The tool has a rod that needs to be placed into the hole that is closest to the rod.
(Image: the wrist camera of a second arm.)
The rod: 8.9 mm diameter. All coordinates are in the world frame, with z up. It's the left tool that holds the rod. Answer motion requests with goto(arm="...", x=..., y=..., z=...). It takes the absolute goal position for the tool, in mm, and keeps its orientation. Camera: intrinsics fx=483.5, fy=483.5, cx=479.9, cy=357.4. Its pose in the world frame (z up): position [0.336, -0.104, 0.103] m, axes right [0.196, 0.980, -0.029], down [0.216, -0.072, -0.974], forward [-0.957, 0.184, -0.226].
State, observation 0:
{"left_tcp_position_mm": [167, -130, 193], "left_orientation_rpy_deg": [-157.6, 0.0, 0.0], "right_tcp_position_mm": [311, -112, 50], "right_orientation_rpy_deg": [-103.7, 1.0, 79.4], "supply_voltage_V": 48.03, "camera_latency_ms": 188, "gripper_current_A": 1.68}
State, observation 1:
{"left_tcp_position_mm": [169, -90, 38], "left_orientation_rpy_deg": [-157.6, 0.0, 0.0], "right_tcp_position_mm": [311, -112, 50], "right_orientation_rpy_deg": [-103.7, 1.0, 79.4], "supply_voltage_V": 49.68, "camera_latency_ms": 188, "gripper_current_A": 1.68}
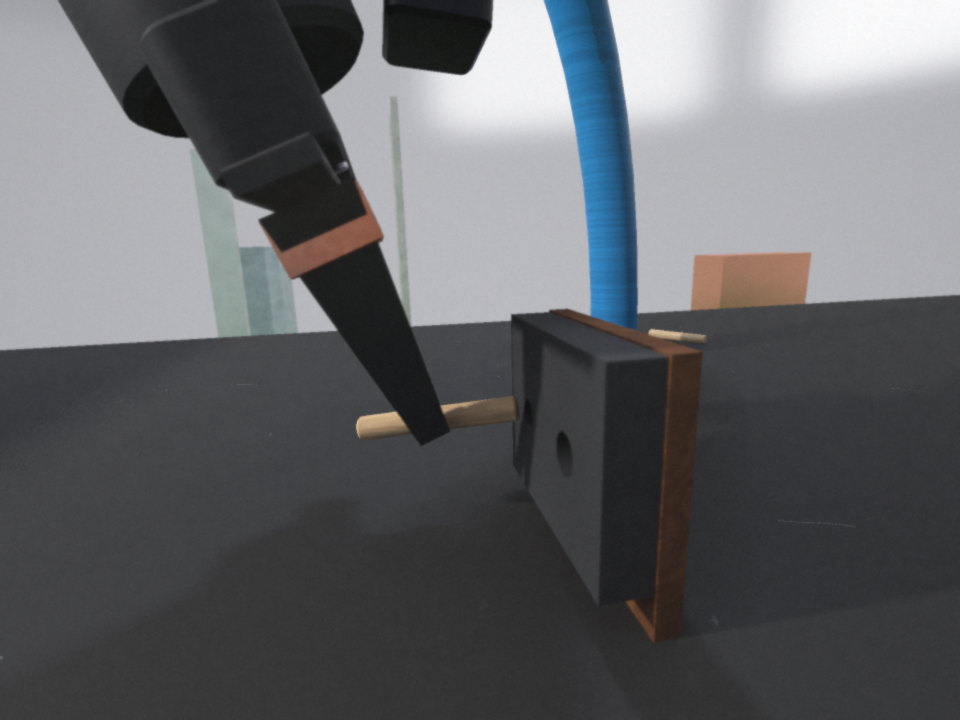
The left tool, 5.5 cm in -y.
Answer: goto(arm="left", x=169, y=-145, z=38)
